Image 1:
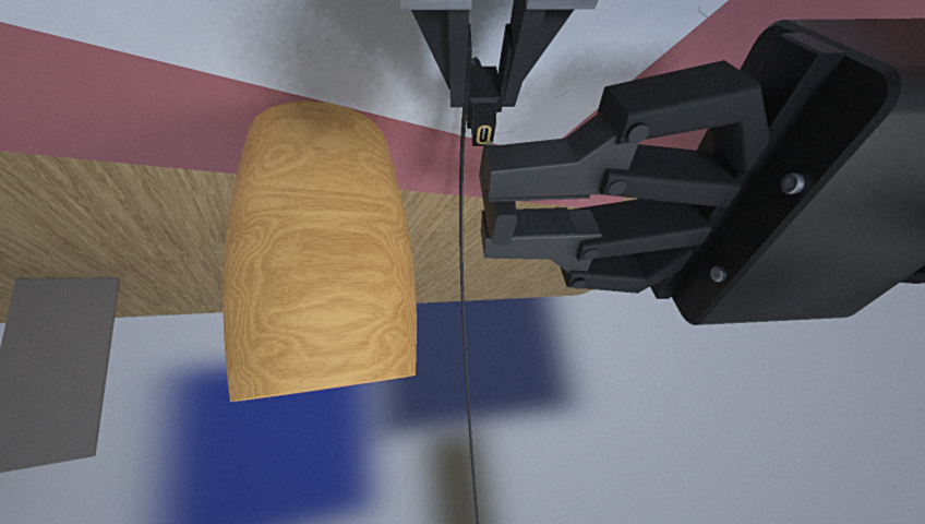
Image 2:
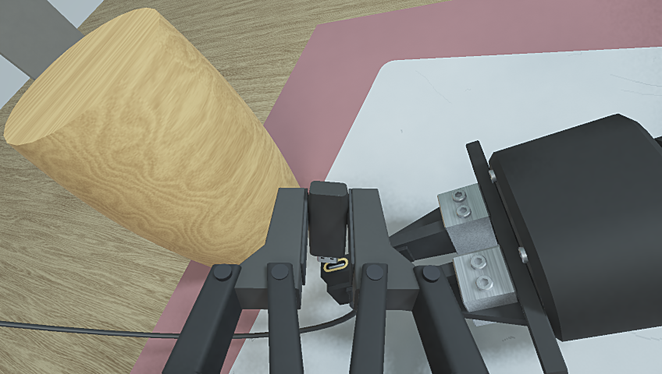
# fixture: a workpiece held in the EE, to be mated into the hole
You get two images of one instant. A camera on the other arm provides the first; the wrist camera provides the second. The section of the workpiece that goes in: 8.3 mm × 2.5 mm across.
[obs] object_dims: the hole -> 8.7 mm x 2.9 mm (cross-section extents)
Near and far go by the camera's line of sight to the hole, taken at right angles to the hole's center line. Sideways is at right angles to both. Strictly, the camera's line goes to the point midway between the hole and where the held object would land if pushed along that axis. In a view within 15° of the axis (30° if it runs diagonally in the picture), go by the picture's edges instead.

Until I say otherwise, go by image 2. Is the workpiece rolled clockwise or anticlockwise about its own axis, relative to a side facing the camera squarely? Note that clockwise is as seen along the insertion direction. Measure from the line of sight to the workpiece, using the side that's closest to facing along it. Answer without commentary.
Clockwise
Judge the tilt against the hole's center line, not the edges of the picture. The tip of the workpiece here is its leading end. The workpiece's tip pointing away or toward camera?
away
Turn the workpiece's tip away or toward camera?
toward
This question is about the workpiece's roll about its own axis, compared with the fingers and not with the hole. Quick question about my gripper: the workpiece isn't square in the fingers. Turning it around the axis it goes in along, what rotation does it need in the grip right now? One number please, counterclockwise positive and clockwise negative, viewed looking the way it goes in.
5°
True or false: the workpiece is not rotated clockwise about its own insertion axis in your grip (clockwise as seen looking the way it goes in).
False
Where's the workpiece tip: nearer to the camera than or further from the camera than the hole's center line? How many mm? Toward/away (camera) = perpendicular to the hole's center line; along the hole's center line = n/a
1 mm nearer
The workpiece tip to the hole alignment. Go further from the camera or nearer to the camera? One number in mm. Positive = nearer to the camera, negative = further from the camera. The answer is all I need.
-1
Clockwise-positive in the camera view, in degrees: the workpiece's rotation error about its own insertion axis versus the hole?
5°
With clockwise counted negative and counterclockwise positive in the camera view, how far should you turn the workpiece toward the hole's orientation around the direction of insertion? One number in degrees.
+5°
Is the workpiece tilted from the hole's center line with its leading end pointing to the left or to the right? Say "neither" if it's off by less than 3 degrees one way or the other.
Left
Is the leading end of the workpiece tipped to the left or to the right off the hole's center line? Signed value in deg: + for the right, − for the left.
-20
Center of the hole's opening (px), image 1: (483, 135)
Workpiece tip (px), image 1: (487, 150)
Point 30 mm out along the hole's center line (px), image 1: (489, 211)
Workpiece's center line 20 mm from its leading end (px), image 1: (494, 184)
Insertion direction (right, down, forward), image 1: [-0.04, -0.96, 0.29]
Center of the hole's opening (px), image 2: (335, 264)
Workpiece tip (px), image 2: (327, 260)
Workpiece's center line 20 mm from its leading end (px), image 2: (327, 229)
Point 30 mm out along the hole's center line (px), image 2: (300, 223)
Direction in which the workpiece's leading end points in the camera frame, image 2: [-0.02, 0.68, 0.73]
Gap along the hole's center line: 6 mm
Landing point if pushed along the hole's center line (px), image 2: (333, 267)
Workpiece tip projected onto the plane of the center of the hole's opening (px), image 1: (486, 136)
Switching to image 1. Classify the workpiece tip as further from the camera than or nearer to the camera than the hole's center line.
Further
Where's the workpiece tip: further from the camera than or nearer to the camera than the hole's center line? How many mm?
1 mm further
